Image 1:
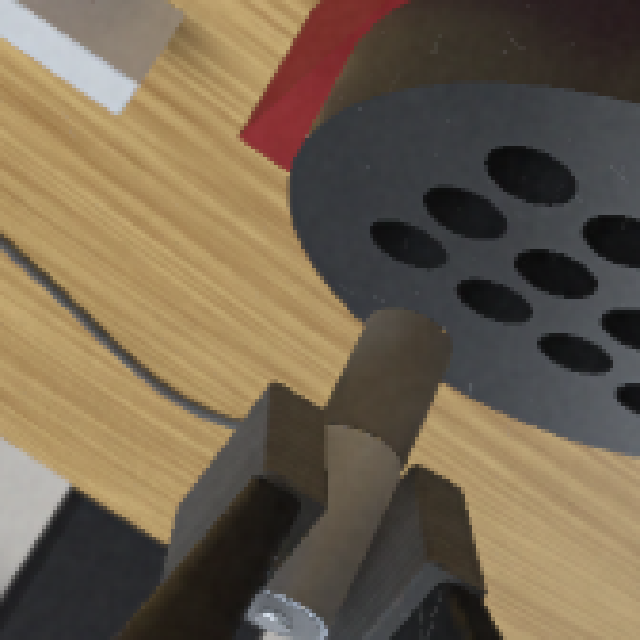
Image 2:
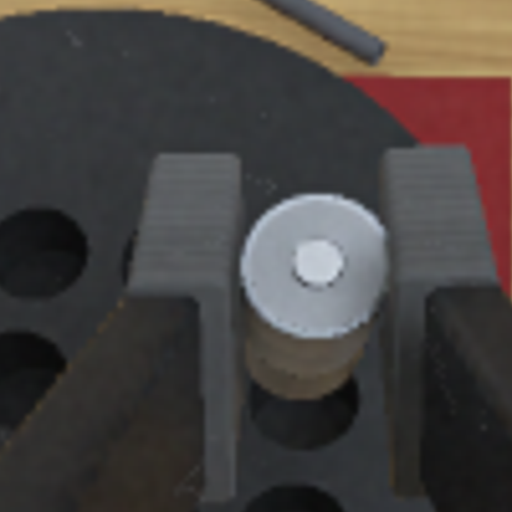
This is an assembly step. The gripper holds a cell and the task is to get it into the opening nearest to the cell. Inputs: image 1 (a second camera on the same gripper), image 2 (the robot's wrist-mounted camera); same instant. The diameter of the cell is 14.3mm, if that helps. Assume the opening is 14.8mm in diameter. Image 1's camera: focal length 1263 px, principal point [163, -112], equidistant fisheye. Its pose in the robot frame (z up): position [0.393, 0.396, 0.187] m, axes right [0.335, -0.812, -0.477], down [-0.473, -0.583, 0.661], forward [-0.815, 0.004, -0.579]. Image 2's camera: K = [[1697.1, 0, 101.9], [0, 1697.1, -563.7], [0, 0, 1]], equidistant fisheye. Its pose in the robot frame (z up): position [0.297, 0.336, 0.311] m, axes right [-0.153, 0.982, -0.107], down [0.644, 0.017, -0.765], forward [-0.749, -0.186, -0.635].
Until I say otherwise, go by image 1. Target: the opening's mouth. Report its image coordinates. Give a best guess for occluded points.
[464, 213]

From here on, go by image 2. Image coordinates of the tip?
[301, 343]

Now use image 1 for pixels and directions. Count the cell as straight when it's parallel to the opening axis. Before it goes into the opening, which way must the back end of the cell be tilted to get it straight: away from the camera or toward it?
The back end must be tilted 11° away from the camera.

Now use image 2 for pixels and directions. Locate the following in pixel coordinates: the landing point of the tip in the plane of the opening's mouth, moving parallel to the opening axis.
[302, 400]

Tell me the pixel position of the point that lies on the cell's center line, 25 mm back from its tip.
[308, 309]

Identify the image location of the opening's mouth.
[304, 399]

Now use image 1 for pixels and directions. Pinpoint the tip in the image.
[410, 336]

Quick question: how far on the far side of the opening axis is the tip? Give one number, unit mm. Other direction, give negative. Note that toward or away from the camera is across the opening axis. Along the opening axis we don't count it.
0

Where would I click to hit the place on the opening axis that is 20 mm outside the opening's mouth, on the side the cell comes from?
[418, 317]

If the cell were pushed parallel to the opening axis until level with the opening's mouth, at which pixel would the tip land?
[466, 214]

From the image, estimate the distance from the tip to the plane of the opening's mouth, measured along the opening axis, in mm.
24

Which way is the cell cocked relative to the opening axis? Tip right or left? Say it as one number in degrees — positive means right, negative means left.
-1
